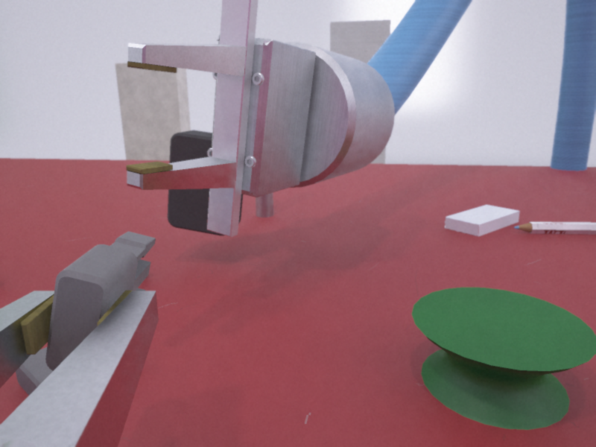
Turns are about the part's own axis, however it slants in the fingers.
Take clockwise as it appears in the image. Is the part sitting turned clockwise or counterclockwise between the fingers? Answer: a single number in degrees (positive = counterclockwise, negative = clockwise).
-15.1
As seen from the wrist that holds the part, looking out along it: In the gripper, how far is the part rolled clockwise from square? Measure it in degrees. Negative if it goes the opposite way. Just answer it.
+15.1
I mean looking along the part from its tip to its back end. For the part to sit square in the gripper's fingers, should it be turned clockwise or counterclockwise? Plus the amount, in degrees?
15.1° clockwise
